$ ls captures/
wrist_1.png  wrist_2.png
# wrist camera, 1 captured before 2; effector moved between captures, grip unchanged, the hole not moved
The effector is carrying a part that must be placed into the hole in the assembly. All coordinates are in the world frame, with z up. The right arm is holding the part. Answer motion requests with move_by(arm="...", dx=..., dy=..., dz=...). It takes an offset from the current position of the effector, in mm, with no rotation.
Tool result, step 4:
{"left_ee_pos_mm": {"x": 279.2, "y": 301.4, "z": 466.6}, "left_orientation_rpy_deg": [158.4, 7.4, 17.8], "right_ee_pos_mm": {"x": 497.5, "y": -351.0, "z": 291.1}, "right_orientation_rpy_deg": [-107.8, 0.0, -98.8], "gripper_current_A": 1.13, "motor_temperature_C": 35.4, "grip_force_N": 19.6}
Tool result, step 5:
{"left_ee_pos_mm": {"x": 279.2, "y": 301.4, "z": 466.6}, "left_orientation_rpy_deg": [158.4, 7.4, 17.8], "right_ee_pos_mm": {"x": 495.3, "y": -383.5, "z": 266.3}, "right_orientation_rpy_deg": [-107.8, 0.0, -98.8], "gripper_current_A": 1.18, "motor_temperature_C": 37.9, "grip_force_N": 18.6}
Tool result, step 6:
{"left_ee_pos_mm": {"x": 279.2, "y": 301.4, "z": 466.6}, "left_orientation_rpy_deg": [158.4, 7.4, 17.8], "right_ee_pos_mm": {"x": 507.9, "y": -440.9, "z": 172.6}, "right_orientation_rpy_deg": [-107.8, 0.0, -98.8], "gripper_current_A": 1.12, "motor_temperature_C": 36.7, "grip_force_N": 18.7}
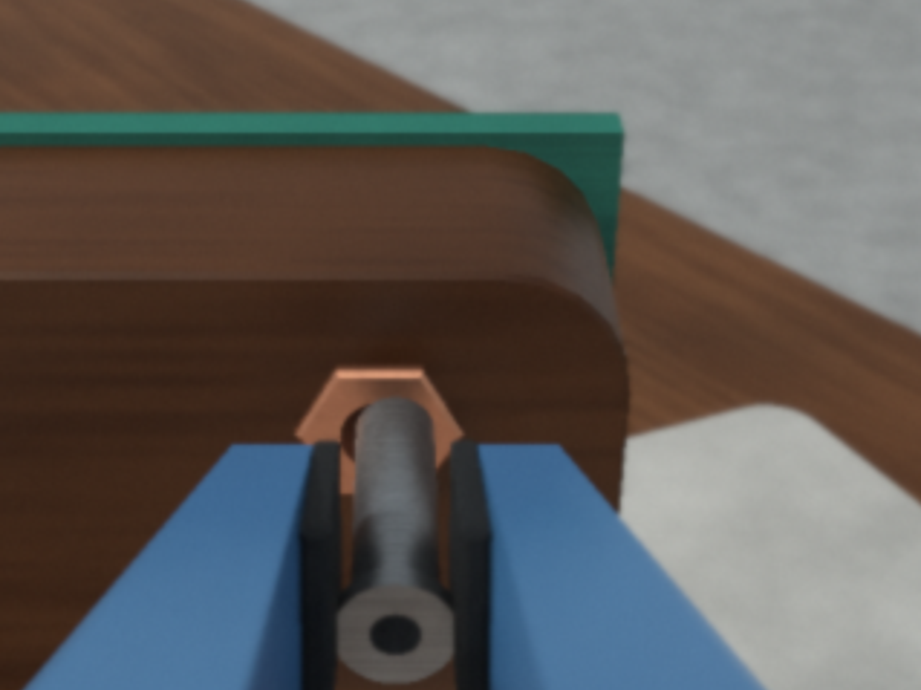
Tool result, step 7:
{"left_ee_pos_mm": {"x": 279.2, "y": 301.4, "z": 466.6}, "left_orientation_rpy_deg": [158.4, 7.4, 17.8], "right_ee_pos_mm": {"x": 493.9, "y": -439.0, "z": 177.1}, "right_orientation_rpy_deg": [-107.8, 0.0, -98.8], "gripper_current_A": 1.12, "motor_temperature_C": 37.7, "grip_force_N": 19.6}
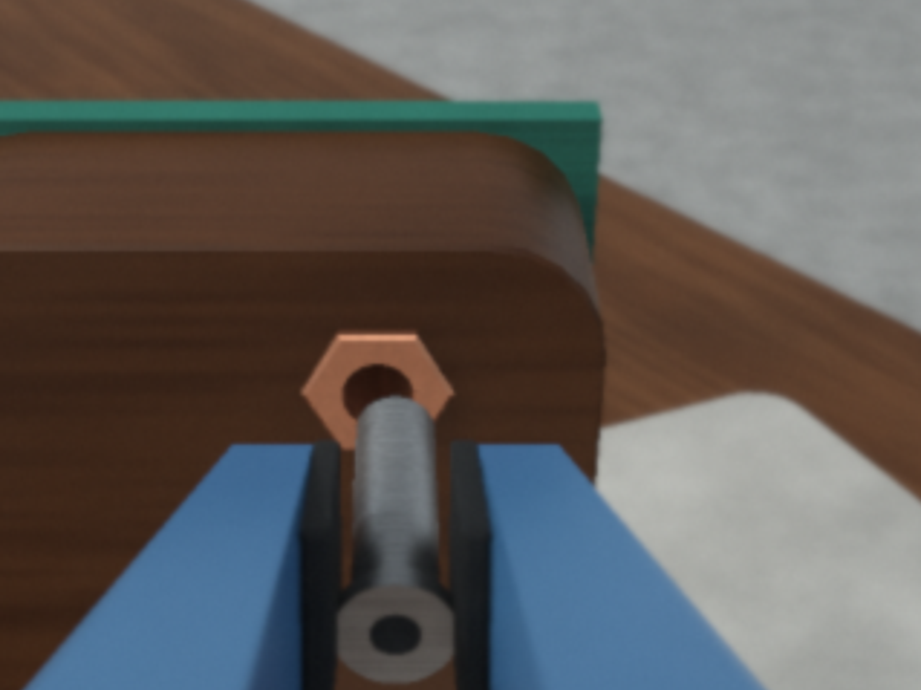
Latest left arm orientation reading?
[158.4, 7.4, 17.8]
